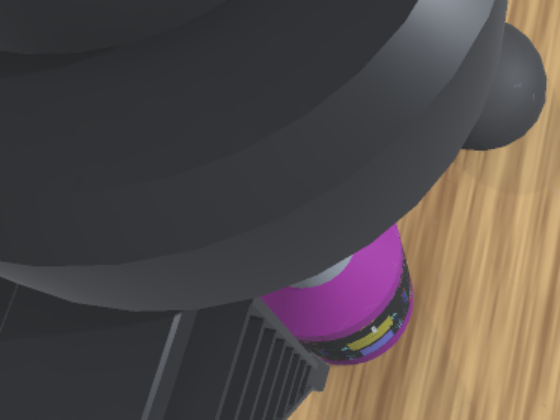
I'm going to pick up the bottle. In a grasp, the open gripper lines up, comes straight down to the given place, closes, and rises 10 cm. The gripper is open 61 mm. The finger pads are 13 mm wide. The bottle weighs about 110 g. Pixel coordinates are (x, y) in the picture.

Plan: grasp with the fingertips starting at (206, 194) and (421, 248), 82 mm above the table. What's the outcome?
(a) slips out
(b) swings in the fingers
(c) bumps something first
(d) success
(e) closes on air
d
